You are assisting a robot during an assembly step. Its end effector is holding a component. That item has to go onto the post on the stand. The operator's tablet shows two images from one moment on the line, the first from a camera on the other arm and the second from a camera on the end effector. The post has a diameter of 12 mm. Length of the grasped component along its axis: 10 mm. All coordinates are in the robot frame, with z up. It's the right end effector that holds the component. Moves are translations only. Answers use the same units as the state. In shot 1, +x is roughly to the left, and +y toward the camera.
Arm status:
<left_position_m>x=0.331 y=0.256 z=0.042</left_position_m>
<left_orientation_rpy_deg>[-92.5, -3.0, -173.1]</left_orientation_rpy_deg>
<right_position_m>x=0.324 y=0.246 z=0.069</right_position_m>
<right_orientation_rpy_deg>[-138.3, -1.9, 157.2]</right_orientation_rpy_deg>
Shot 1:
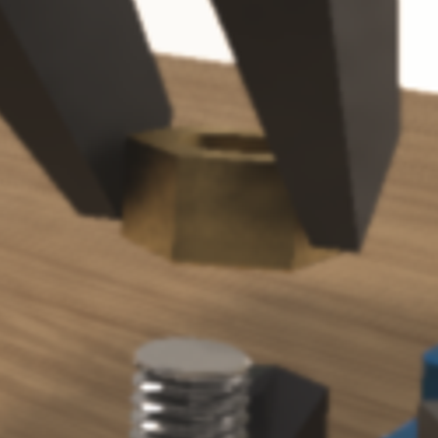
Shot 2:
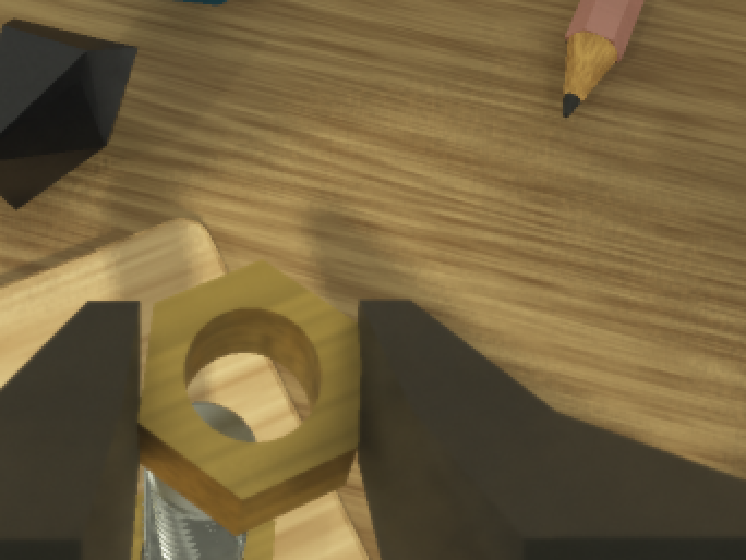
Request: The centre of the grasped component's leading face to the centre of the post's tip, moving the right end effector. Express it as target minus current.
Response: x=0.003 y=-0.002 z=-0.012
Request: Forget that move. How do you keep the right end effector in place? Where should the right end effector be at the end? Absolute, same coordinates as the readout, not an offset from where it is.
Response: x=0.324 y=0.246 z=0.069
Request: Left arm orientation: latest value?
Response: [-92.5, -3.0, -173.1]
